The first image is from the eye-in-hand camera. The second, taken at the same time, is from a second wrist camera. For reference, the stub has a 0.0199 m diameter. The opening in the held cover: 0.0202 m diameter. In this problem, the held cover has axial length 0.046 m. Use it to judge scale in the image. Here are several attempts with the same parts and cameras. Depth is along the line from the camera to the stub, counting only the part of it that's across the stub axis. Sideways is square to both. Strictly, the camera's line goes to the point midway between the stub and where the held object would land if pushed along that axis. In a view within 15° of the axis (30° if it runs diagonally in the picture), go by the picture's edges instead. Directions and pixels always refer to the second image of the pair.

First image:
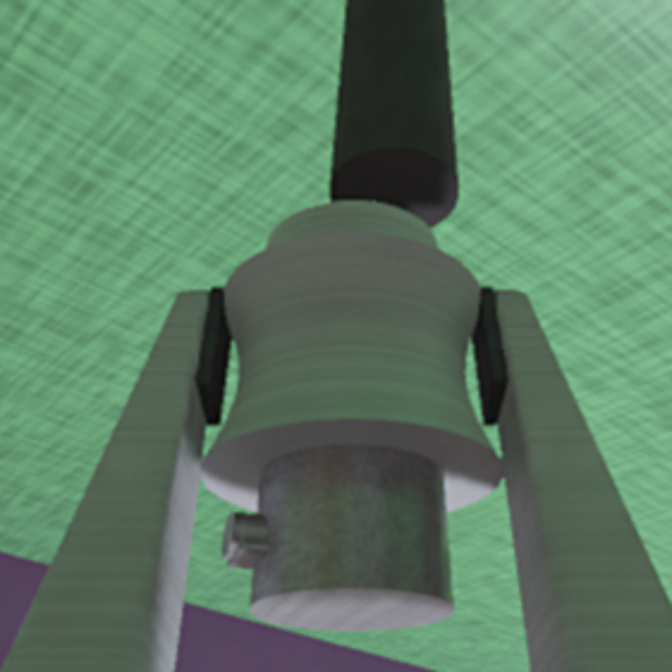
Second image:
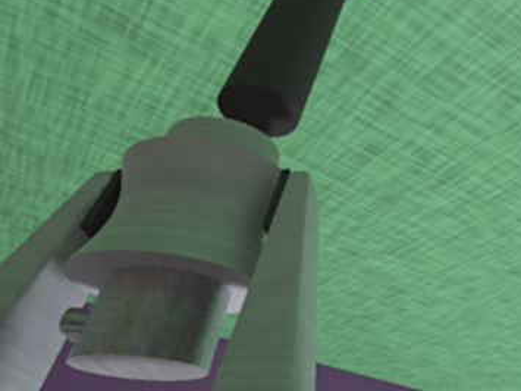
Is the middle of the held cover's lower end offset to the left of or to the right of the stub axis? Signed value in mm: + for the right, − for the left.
-3.2

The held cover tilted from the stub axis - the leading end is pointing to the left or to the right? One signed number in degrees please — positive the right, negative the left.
-5

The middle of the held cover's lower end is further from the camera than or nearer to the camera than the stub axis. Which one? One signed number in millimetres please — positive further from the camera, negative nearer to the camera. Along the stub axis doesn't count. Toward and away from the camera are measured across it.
6.0

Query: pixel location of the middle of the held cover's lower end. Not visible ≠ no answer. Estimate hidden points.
(225, 147)

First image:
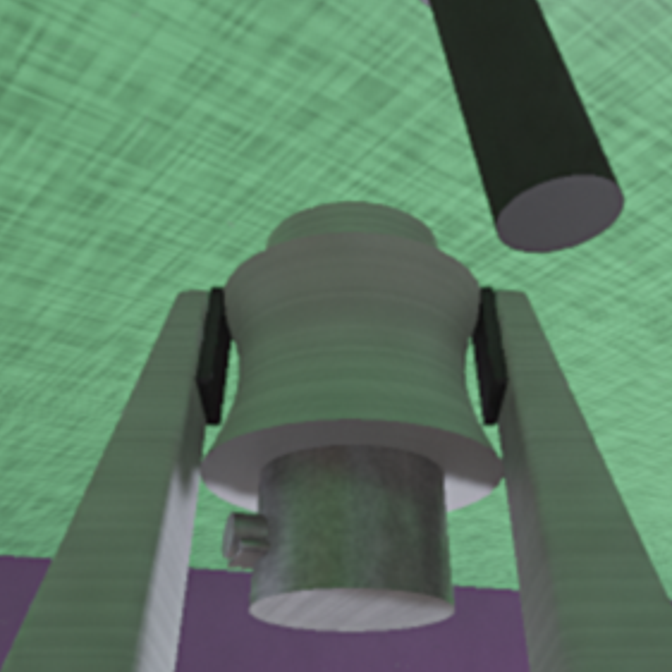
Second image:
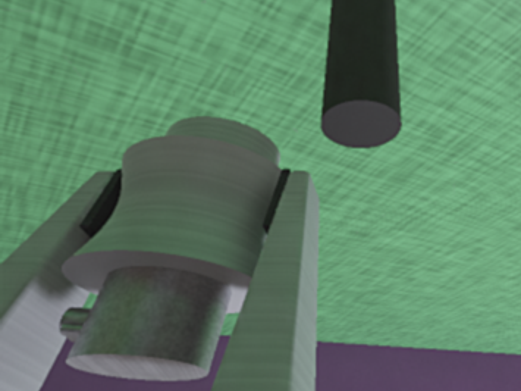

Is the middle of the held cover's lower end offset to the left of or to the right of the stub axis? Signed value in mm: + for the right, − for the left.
-30.6

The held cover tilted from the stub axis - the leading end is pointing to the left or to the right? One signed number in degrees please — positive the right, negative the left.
7

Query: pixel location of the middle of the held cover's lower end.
(225, 147)
